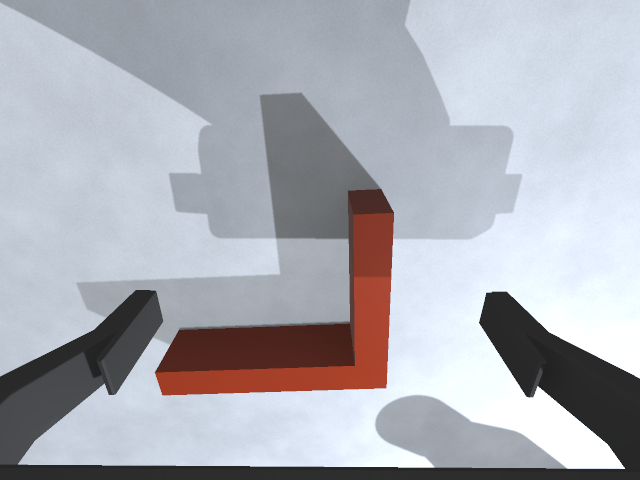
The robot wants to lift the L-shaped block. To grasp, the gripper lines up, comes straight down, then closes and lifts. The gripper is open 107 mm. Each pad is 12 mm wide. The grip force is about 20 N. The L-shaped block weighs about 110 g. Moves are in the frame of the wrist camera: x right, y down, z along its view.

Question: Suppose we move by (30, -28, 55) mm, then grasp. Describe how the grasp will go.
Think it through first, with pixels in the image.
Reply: Open fingertips: (272, 228) and (489, 229)
Their height above the table: 14 mm
Way in: clear.
The fingers overlap it by 21 mm from their tips.
Width at the pads: 16 mm
Once gripped, the pads press on it head-on.
Weight: about 110 g
Center of mass: (310, 327), 64 mm horizontally from the middle of where it's gripped
The pads can hold that.
Answer: It's held firmly, and lifts cleanly.
